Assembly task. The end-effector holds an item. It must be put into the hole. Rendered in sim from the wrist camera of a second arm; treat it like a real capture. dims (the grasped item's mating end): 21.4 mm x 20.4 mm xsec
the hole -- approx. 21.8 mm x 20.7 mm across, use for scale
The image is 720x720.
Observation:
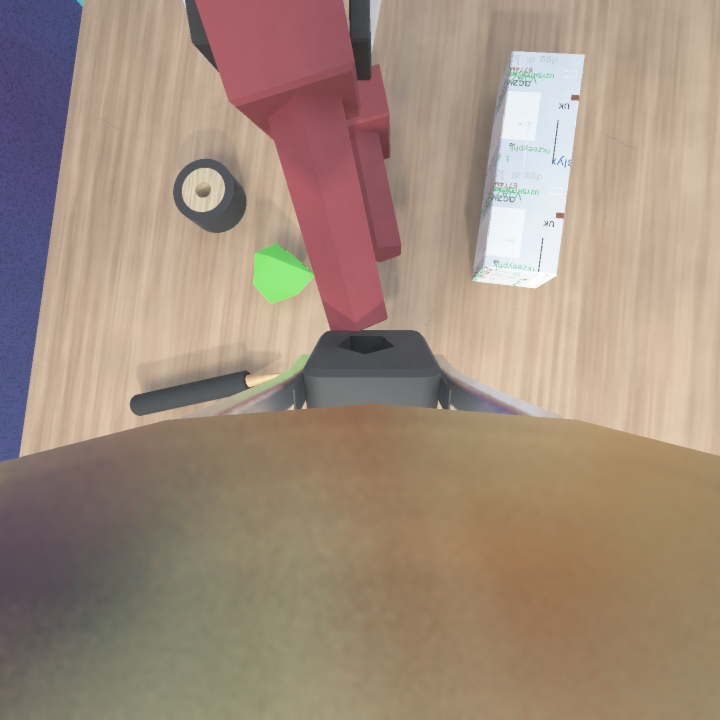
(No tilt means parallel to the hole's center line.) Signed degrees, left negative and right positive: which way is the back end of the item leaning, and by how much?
-13°

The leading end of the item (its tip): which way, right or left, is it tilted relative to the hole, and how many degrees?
Right, 13°

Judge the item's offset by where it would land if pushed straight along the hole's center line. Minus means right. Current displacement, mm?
2.1 mm
